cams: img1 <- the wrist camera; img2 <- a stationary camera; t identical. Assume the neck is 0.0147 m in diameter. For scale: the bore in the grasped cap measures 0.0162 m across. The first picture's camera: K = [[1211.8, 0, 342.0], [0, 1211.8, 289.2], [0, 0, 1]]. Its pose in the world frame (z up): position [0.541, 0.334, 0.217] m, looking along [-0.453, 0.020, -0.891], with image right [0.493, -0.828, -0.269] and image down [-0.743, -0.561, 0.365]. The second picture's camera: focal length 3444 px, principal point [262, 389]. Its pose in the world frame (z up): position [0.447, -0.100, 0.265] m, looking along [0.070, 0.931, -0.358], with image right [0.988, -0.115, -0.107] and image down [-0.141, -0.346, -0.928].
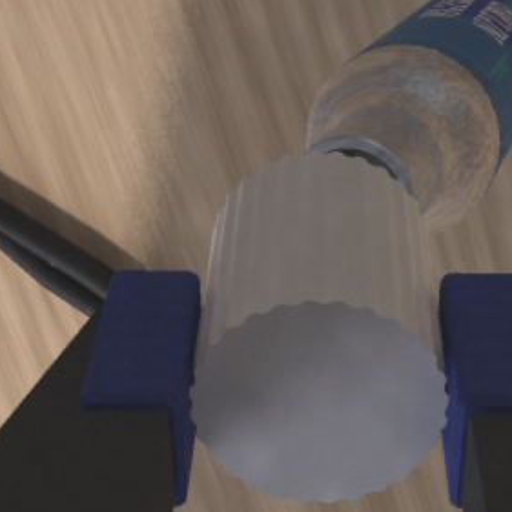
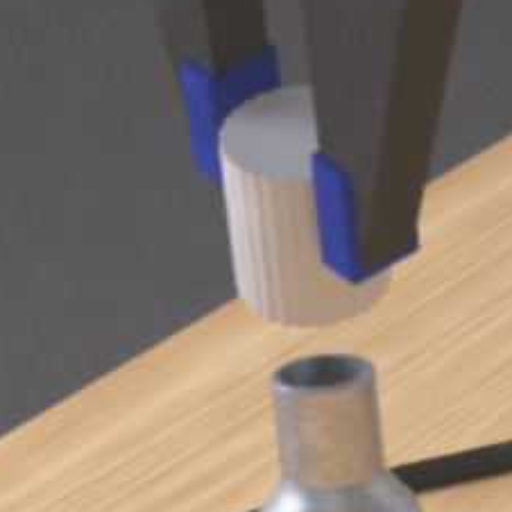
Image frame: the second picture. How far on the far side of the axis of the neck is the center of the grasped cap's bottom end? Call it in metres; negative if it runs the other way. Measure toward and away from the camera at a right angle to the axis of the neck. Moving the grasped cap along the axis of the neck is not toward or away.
-0.001

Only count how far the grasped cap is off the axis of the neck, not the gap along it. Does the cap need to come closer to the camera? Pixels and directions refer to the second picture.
No.

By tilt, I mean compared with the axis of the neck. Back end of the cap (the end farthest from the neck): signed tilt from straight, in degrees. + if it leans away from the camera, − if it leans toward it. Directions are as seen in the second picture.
-19.8°

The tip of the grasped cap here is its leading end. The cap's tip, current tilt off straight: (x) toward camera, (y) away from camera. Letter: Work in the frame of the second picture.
y

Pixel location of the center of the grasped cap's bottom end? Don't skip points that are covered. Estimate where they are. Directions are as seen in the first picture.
[320, 246]

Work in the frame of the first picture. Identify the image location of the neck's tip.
[350, 202]

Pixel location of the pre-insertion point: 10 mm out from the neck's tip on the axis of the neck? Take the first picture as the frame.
[324, 231]

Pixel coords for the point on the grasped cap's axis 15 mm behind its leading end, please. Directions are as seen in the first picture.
[319, 337]

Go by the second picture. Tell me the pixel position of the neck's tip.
[322, 371]

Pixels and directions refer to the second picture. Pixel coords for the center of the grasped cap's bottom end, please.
[314, 278]

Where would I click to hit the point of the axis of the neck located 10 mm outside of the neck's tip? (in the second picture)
[314, 303]

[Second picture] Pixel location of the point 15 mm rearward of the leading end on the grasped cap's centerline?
[305, 191]

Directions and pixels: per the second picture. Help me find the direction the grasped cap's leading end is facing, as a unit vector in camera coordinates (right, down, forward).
[0.09, 0.75, 0.65]

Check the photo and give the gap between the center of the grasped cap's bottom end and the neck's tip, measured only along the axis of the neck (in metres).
0.014

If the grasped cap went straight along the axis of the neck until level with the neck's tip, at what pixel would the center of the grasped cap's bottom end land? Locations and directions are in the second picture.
[324, 373]

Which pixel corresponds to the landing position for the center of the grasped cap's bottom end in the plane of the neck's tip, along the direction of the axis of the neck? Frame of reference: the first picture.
[357, 204]

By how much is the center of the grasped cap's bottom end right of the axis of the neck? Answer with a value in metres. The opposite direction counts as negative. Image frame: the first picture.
0.001

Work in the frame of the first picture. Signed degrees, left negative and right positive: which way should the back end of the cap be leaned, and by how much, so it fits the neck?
-15.9°
